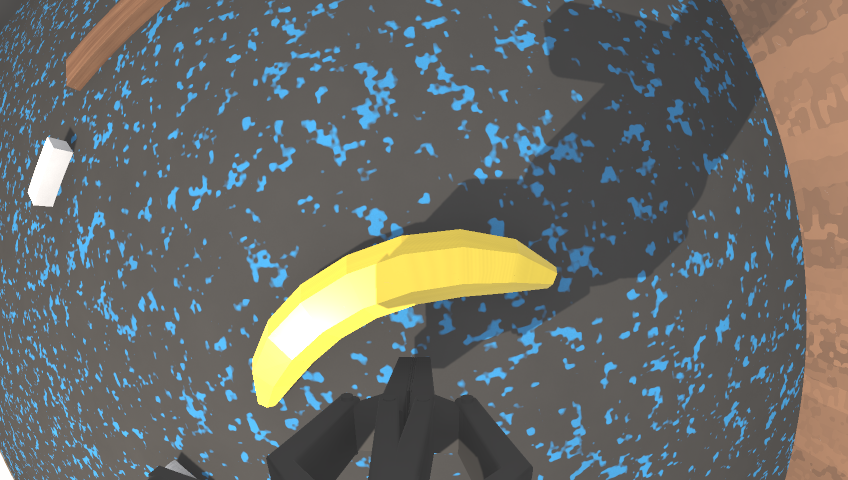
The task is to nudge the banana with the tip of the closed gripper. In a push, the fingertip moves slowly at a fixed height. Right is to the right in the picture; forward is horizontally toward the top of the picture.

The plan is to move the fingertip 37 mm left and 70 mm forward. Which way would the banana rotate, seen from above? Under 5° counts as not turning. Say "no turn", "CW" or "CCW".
CCW
